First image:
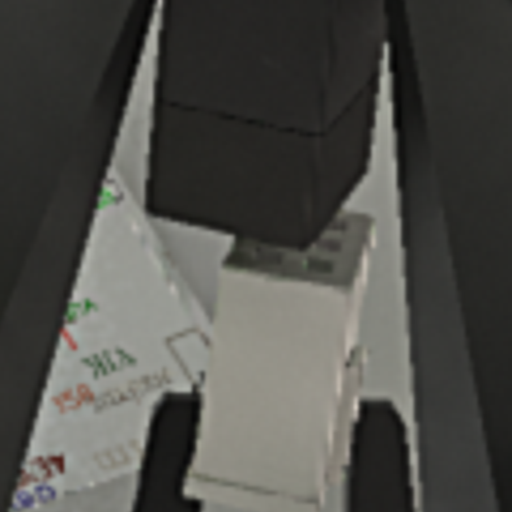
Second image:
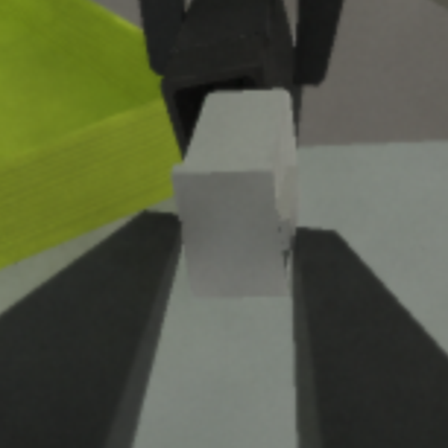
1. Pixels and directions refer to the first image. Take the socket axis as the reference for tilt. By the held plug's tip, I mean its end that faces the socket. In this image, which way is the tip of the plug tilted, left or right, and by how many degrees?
Right, 2.1 degrees

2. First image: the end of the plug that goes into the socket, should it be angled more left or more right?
left

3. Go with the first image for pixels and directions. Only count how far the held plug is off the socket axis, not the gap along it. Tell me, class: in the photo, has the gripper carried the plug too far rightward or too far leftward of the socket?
It has carried it too far rightward.

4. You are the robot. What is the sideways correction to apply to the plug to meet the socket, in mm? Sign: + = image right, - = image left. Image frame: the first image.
-4 mm

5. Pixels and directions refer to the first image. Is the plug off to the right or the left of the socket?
It's off to the right.

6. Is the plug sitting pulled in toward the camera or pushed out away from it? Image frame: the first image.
Pulled in toward the camera, 1 mm.
